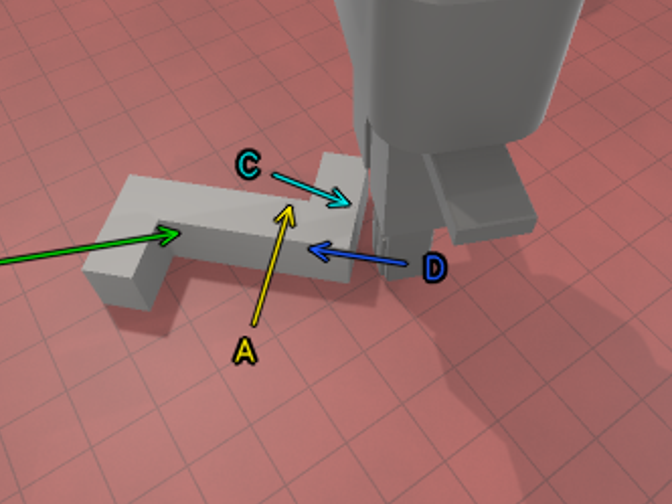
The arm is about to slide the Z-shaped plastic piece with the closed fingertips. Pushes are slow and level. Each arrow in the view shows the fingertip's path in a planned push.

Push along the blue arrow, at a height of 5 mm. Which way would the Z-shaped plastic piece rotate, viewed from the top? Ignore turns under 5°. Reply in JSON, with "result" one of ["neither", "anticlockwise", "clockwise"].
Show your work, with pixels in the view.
The push goes from (405, 263) to (311, 249).
In the view, it goes mostly left.
The center of mass is at (239, 229). Projected to the push's height, it's at (242, 238).
The push's line passes through the center of mass.
Pushing left, through the center of mass, slides it with almost no turn.
Answer: {"result": "neither"}
